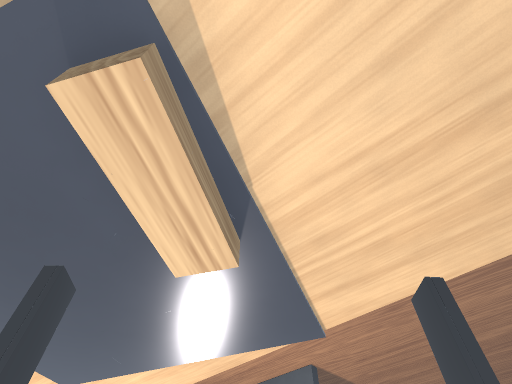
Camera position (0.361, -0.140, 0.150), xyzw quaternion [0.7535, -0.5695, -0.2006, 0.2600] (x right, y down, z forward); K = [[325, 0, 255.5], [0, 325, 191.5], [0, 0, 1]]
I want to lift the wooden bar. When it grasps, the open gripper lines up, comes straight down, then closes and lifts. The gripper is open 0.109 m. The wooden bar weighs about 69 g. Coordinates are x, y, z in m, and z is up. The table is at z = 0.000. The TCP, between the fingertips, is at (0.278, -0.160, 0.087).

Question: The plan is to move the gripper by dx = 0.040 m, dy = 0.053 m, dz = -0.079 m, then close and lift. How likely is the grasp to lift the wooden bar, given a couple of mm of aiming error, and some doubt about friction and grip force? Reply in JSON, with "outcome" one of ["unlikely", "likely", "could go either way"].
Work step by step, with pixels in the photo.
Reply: Open fingertips: (14, 32) and (285, 44)
Their height above the table: 0.008 m
Way in: clear.
The fingers overlap it by 0.013 m from their tips.
They meet a corner or a slope.
That's too steep for friction to hold.
Answer: {"outcome": "unlikely"}

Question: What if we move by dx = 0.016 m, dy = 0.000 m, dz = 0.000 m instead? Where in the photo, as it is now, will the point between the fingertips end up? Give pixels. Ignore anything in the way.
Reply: (259, 250)
